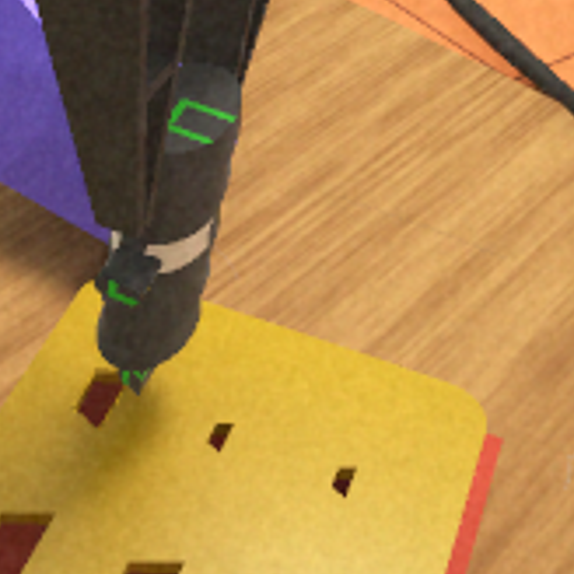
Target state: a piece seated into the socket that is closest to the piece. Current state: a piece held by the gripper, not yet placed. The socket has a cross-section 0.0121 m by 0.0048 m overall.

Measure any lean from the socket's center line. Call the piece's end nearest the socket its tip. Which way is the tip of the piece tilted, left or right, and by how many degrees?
Left, 2.5 degrees

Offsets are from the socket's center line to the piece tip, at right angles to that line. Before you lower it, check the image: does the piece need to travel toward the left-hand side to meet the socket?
Yes

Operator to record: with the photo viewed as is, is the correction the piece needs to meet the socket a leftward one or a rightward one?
Leftward
